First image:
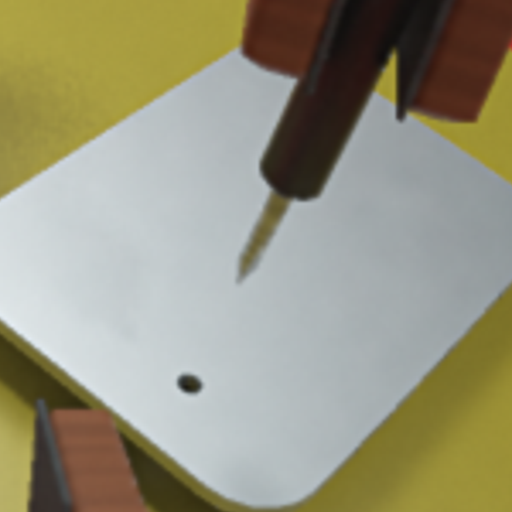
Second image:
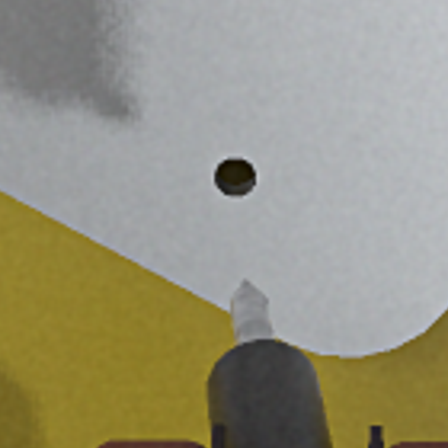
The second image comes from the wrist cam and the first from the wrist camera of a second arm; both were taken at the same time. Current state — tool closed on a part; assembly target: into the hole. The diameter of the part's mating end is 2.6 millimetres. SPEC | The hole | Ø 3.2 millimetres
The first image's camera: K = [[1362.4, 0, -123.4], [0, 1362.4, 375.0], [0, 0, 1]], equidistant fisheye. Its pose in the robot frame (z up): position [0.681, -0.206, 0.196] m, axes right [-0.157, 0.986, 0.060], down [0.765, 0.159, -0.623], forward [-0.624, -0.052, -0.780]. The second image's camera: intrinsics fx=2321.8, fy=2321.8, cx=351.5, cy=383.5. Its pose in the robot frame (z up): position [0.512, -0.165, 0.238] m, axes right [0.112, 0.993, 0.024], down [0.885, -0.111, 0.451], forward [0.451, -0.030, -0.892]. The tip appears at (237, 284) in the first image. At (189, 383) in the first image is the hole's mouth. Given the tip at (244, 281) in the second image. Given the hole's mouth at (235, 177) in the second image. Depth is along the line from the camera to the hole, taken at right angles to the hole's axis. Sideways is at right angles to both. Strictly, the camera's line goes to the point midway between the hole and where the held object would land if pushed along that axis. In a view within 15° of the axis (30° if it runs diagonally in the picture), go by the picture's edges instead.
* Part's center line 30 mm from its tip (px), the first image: (339, 76)
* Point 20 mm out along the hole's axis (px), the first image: (232, 268)
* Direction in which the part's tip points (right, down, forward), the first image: [-0.14, 0.60, 0.79]
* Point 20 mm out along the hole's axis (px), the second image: (229, 286)
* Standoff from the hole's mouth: 18 mm
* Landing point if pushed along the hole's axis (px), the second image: (249, 182)
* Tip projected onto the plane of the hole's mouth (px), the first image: (197, 388)
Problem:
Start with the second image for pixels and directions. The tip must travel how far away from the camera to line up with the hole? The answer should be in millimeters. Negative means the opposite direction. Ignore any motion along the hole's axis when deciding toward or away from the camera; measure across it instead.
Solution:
0
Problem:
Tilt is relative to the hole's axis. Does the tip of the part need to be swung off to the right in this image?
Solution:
Yes.
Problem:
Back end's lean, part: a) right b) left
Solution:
a
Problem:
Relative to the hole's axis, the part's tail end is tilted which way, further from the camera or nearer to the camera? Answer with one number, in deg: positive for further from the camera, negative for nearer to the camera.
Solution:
-0.5
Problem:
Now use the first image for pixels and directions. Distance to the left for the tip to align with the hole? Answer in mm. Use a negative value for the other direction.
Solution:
1
